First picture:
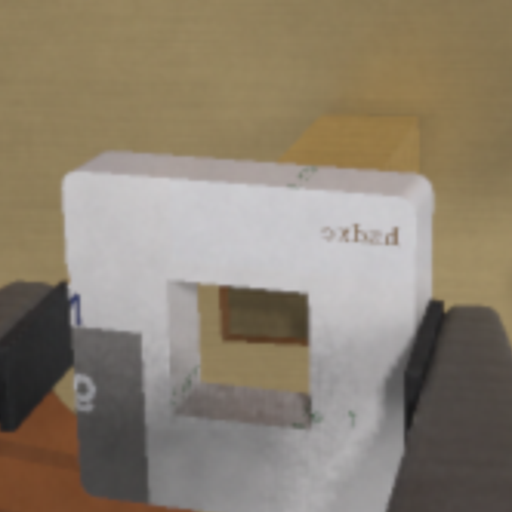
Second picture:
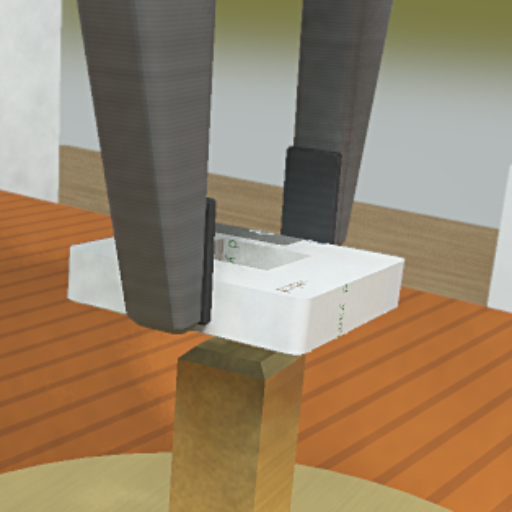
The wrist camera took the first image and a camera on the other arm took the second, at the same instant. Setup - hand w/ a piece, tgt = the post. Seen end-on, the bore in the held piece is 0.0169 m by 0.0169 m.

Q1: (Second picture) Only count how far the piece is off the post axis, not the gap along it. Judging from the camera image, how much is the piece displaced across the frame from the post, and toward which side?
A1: 1.3 mm toward the left
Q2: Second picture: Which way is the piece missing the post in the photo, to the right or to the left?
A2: It's missing it to the left.
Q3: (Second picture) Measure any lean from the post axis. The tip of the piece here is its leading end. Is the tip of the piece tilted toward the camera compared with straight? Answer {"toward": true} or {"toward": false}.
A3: {"toward": true}
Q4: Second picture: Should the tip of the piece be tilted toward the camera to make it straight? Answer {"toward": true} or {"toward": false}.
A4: {"toward": false}
